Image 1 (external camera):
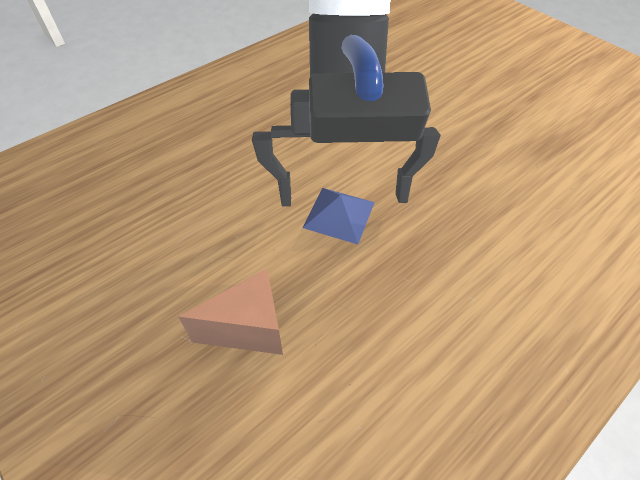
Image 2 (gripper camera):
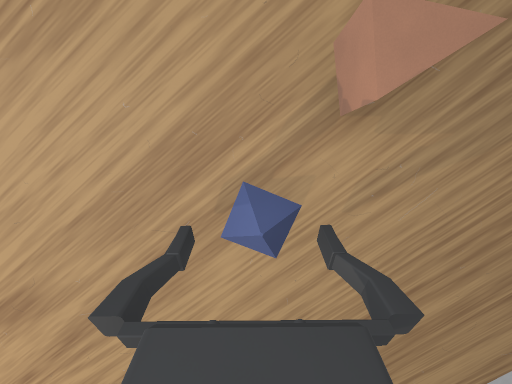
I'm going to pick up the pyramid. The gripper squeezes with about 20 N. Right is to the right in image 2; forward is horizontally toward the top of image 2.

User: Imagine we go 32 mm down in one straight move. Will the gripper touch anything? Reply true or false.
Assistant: true
